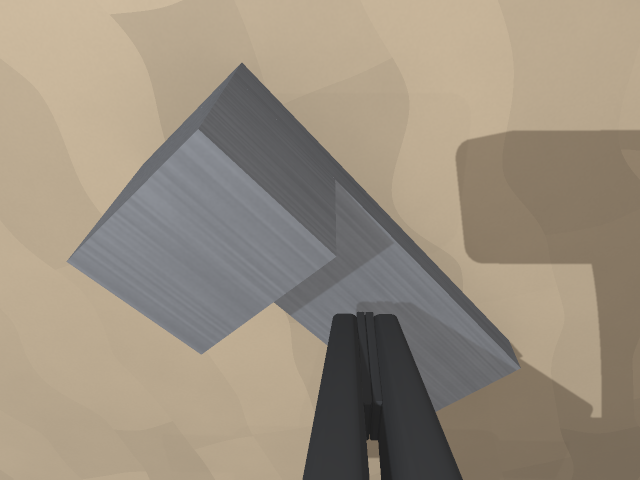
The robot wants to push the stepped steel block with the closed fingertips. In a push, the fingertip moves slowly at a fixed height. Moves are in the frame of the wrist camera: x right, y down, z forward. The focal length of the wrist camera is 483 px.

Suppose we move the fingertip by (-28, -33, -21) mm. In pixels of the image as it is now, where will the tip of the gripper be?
(245, 201)

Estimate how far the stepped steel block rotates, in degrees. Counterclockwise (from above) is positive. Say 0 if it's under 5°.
0
